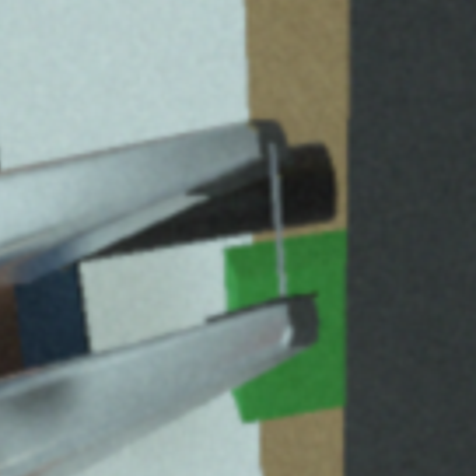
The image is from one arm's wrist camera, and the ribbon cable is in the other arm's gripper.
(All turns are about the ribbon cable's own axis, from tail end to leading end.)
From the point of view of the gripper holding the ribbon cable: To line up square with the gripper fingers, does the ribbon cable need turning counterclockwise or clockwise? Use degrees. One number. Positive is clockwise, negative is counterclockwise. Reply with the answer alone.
5.8
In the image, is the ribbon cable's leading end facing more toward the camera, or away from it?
Toward
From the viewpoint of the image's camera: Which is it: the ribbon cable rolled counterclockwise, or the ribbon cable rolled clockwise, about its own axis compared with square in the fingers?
Clockwise
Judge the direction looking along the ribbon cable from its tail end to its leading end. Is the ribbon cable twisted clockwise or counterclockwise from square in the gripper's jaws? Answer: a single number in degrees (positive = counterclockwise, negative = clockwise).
5.8
